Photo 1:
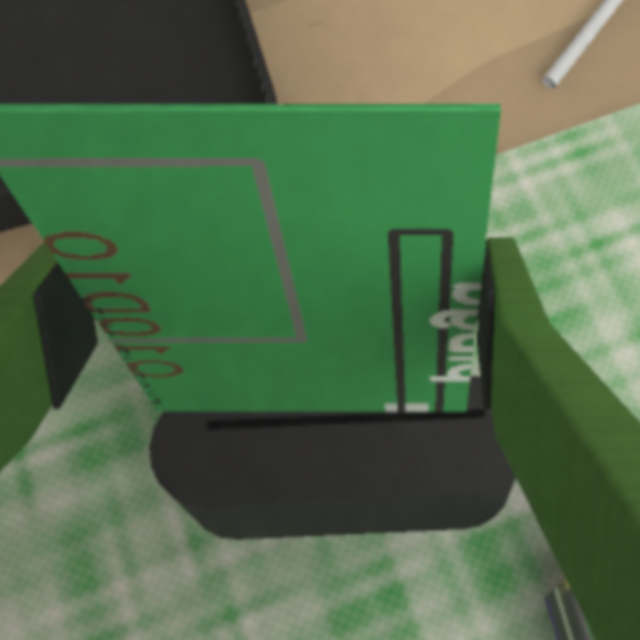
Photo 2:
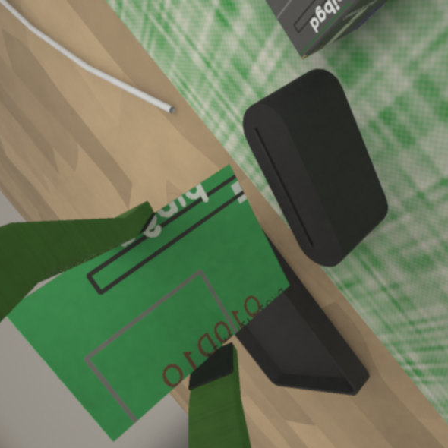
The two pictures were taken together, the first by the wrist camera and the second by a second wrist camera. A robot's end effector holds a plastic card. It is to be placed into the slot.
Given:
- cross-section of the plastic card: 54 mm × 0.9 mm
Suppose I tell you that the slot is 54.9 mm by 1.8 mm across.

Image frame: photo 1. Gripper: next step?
Swing the plastic card's tail end 3 degrees to the near side, pivoting on its leading end. Roll it 3 degrees counterclockwise, as seen from its tail end. Shift the plastic card 5.6 mm right and 3.6 mm to the far side. Then slide it straight in.
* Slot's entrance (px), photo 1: [345, 418]
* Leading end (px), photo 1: [311, 408]
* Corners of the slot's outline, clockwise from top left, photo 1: [209, 419], [480, 407], [481, 416], [209, 428]
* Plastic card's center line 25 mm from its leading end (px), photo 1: [296, 351]
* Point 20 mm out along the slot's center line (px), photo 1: [338, 386]
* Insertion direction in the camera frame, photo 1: [0.00, 0.45, 0.89]
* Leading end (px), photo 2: [261, 228]
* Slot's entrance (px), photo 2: [285, 190]
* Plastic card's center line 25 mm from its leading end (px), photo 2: [213, 265]
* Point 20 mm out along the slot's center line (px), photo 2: [252, 215]
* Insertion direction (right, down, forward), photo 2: [0.69, -0.58, 0.43]
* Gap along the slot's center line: 22.5 mm
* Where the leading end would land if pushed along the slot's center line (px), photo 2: [297, 199]
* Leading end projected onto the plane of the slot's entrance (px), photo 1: [322, 443]

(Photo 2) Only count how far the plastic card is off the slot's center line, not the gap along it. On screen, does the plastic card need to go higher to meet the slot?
Yes

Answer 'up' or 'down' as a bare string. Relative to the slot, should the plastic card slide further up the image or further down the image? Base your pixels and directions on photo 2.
up

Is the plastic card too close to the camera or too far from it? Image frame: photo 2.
Too close

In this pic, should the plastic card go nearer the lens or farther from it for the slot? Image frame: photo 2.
Farther
